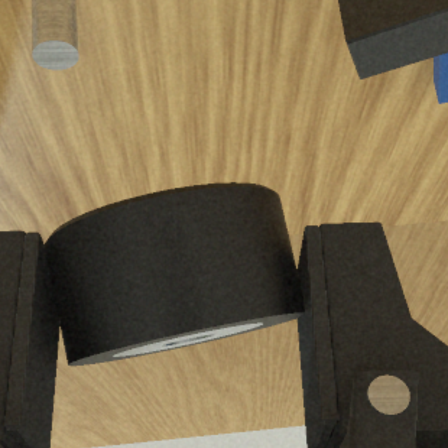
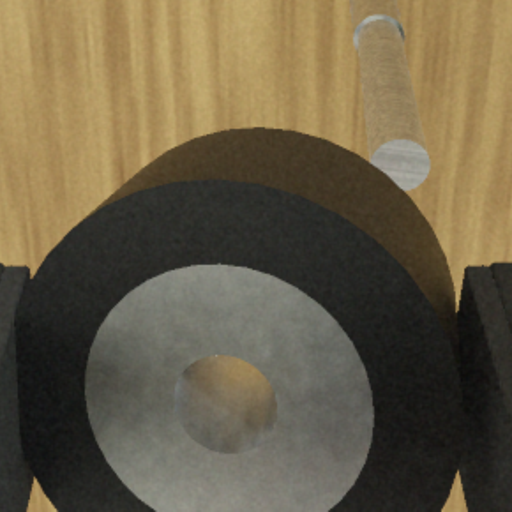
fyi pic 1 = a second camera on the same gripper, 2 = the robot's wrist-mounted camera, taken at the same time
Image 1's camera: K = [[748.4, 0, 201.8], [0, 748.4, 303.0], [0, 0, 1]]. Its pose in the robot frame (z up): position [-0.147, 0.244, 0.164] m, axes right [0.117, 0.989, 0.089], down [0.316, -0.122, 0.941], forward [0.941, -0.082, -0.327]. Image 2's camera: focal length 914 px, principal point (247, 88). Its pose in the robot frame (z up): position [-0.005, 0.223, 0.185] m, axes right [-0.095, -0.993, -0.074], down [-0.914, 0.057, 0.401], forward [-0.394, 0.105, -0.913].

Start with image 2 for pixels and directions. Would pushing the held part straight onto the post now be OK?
No. Tilt the held part's tail end 6 degrees to the right and 14 degrees away from the viewer, pivoting on its leading end. Move the held part 13.8 mm to the right and 1.7 mm away from the viewer. Then guide it straight on.
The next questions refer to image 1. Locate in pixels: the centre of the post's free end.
(55, 55)
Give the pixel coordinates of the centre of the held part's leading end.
(162, 220)
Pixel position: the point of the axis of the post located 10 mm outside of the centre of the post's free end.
(57, 113)
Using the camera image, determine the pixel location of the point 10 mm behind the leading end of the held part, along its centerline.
(177, 290)
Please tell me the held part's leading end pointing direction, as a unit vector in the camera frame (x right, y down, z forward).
[-0.21, -0.97, 0.10]
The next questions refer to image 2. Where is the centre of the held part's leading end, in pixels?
(266, 306)
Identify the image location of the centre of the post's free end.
(399, 165)
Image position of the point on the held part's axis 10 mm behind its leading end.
(244, 359)
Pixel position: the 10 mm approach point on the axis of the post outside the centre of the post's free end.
(407, 211)
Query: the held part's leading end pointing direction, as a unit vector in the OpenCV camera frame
[0.19, -0.18, 0.97]
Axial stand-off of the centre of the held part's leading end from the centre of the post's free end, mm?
28.2 mm
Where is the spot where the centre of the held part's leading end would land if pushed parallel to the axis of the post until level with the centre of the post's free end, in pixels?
(279, 156)
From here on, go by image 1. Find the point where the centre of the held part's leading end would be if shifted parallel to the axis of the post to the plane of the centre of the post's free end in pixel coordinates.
(149, 50)
